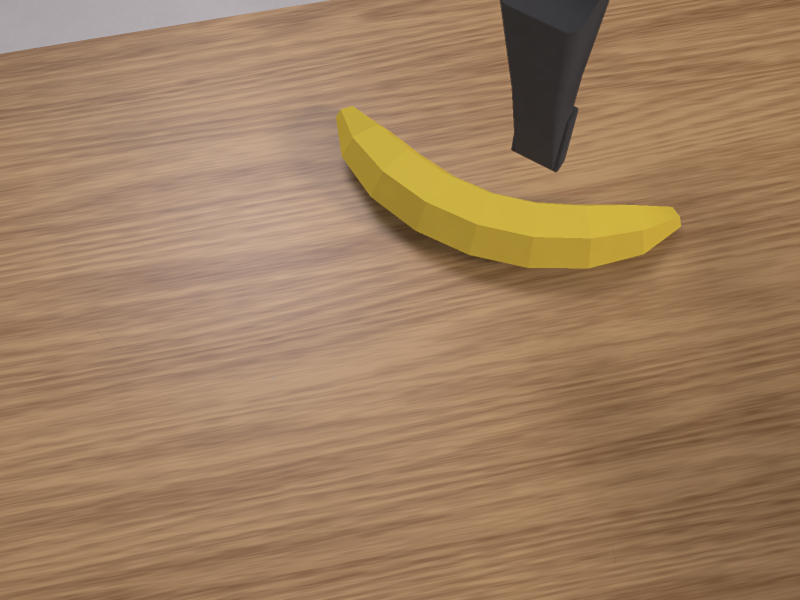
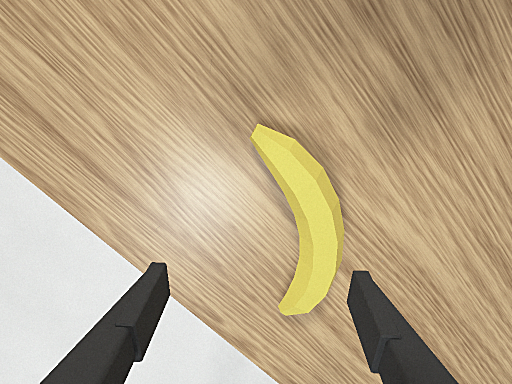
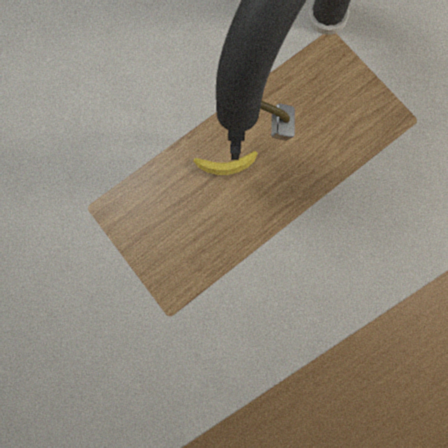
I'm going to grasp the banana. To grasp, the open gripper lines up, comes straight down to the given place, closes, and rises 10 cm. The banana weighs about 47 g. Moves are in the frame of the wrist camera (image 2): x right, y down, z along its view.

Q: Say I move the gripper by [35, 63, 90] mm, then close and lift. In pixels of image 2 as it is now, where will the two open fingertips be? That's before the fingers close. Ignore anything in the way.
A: [258, 328] and [356, 332]

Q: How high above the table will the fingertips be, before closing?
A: 14 mm

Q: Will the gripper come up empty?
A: Yes.

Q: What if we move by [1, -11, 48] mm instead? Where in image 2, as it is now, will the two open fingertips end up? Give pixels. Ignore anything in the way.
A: [197, 232] and [321, 236]

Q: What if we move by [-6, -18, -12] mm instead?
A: [139, 236] and [342, 244]

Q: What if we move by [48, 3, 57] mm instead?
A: [282, 253] and [400, 257]
